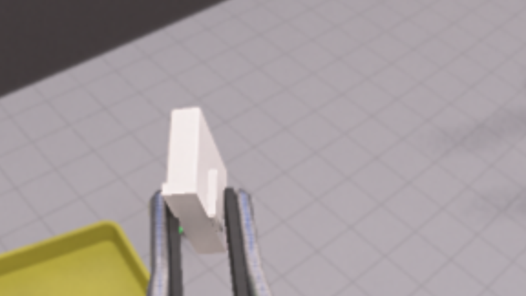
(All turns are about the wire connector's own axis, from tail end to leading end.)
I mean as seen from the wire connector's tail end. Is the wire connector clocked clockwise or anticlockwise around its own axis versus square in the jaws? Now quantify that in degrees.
Anticlockwise, 17°
